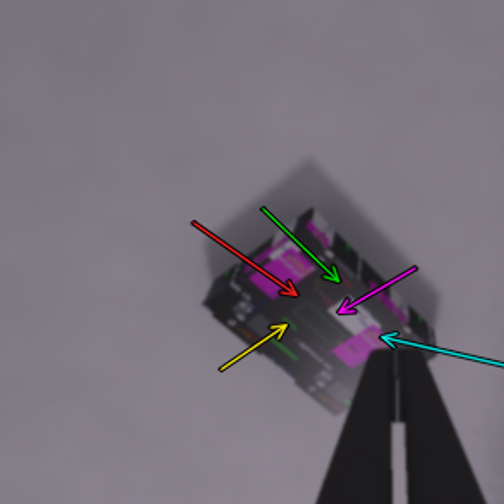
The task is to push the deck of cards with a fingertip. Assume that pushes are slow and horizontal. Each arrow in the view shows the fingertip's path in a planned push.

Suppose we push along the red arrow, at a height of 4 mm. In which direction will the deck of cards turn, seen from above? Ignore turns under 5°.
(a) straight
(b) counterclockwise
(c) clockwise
a
